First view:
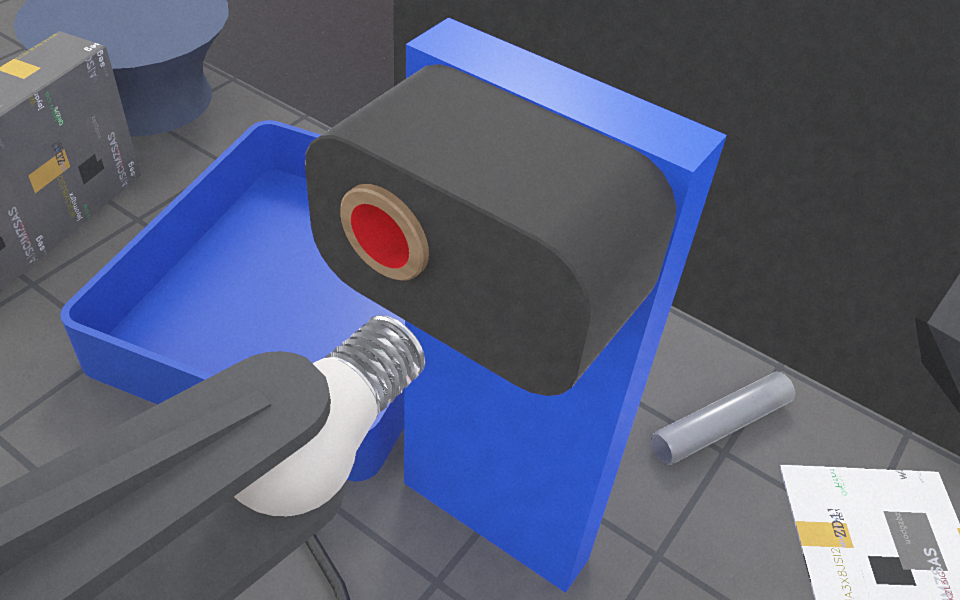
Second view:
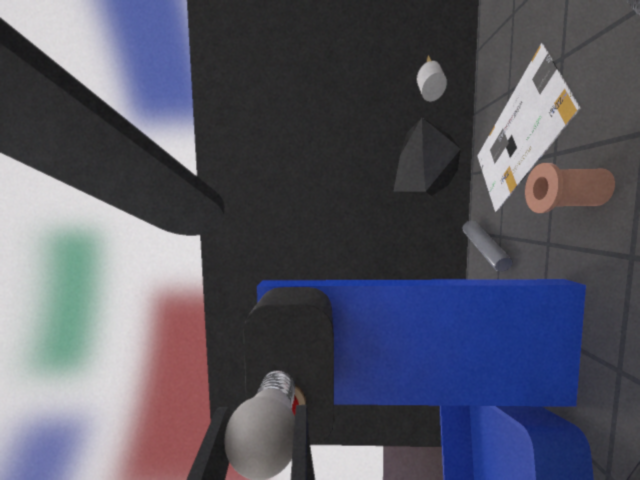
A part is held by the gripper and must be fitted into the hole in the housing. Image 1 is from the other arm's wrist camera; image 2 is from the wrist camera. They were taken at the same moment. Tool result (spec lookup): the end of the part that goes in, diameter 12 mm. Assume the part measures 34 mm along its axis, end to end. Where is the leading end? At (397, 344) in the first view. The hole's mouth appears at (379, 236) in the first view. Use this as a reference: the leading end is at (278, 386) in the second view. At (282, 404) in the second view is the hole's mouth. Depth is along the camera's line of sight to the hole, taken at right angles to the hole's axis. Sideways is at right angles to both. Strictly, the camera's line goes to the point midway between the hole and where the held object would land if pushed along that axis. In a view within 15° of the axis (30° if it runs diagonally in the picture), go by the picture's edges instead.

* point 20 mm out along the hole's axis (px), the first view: (299, 301)
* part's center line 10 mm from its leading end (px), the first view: (355, 382)
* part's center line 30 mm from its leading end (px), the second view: (257, 450)
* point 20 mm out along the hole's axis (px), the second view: (274, 440)
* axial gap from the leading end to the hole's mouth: 16 mm
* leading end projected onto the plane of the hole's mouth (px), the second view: (284, 363)
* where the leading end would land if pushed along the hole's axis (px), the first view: (459, 286)
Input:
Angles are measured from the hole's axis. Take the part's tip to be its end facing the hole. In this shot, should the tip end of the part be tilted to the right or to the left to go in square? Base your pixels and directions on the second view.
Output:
It should be tilted to the left.
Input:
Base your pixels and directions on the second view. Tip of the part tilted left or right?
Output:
Right
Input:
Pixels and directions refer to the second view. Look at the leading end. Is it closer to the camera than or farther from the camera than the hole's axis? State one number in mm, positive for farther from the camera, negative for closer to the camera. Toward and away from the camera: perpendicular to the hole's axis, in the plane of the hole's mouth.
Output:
-17
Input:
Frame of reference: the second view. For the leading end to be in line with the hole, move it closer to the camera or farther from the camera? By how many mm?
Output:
farther, 17 mm
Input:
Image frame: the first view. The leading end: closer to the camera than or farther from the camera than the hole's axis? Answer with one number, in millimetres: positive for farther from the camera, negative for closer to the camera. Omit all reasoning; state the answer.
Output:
-8
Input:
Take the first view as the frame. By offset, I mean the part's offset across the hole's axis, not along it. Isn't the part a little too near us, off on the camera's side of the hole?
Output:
Yes
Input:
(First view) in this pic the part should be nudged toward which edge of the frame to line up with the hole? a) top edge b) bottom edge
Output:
a
